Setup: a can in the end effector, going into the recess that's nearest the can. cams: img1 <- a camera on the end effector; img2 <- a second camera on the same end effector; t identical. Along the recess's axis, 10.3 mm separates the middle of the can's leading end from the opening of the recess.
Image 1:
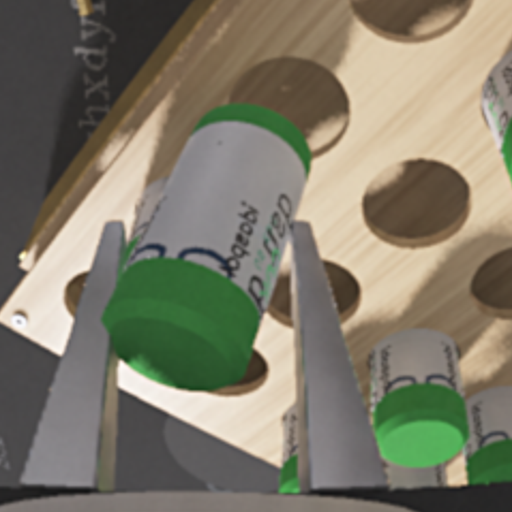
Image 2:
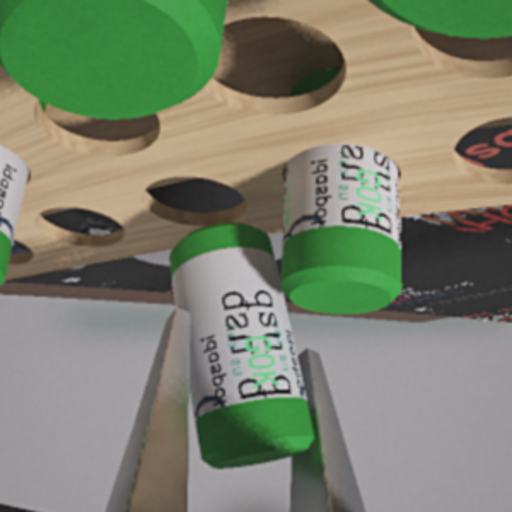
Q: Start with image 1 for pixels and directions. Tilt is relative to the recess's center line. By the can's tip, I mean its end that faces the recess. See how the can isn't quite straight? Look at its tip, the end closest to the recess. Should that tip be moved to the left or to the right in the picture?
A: Left
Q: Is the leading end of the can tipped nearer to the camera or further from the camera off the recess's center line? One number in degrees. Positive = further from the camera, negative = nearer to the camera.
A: -10
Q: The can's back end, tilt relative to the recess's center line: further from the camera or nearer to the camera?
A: further
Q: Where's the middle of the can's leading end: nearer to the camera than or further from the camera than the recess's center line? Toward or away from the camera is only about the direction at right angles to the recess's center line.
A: further
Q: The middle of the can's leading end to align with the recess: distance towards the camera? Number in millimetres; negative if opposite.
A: +3
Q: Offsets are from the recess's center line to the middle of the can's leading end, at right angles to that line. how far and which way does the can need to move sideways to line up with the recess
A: 6 mm right
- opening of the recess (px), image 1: (289, 112)
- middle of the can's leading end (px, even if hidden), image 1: (254, 146)
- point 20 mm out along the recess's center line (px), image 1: (286, 164)
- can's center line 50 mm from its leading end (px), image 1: (170, 351)
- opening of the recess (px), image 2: (194, 203)
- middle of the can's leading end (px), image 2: (218, 244)
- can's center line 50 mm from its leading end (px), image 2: (258, 454)
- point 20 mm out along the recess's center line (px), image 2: (185, 279)
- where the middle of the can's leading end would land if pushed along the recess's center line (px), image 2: (222, 206)
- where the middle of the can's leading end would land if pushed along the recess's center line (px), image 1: (257, 120)
